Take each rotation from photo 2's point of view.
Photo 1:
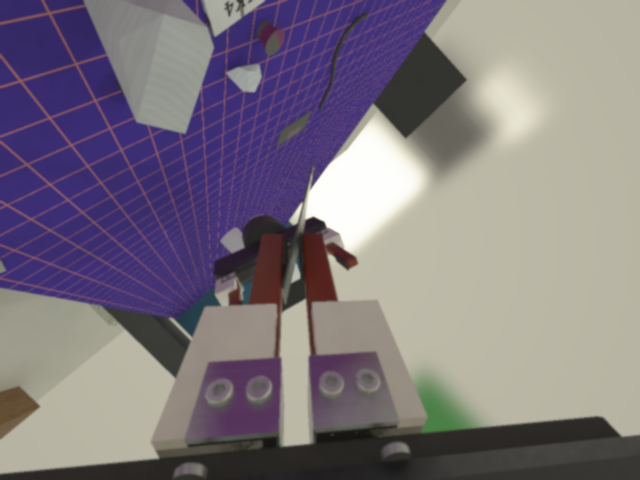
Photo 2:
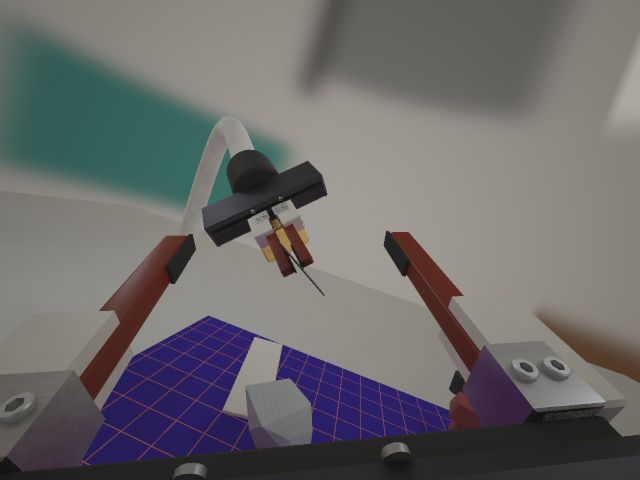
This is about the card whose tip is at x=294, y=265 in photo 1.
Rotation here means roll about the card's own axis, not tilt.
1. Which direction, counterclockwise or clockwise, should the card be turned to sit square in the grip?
Clockwise
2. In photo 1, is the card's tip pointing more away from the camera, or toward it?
Away
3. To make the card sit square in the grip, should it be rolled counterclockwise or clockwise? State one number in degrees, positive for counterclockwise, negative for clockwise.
-14.2
